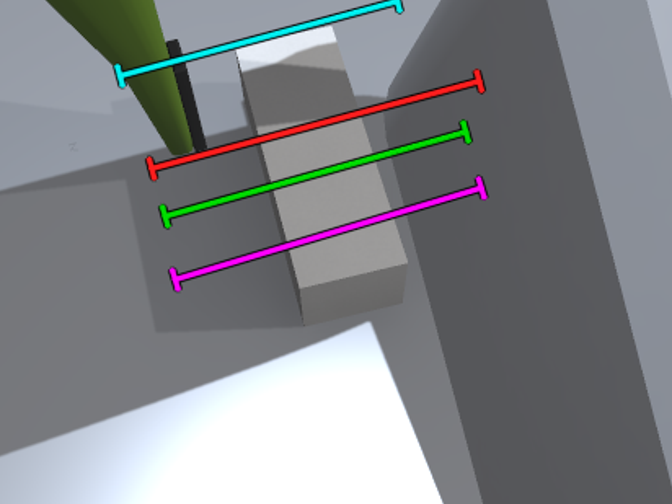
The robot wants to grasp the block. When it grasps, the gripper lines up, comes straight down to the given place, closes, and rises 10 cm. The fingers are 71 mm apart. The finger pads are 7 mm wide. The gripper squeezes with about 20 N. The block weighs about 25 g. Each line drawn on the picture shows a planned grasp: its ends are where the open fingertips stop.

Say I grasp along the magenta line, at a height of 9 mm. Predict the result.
It's held firmly, and lifts cleanly.
